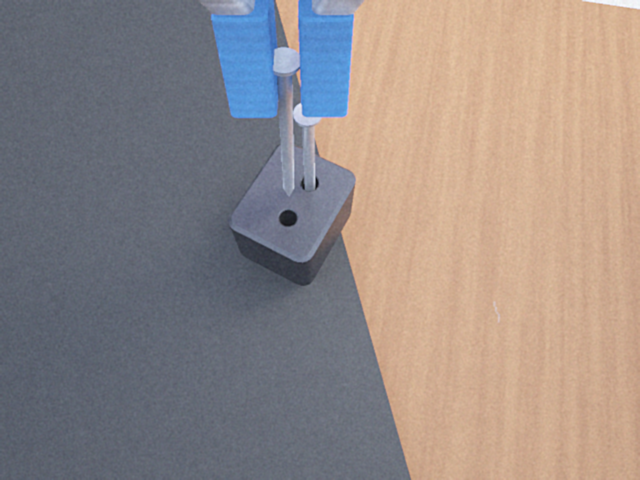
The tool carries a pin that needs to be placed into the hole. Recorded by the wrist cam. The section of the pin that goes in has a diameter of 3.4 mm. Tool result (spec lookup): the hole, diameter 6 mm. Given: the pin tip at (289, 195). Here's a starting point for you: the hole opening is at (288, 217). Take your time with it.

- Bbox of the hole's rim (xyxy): [278, 209, 297, 226]
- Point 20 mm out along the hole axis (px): (283, 186)
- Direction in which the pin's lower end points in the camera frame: [-0.04, 0.45, 0.89]
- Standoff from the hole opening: 4.0 mm
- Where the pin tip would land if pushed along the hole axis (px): (289, 201)

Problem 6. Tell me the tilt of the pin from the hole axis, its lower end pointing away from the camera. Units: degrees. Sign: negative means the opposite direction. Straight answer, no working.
-3

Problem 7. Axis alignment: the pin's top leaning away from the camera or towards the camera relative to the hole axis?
Away

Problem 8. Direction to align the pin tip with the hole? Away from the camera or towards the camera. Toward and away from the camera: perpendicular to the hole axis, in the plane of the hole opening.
Towards

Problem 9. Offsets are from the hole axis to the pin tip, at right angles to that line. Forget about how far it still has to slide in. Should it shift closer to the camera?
Yes

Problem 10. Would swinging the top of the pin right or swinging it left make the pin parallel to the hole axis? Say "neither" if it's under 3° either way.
neither

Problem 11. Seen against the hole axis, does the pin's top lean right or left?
Right

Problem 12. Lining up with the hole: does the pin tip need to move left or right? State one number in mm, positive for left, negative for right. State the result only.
1.2

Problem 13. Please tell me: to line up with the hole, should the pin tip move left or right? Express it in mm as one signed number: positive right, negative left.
-1.2
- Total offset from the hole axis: 5.7 mm
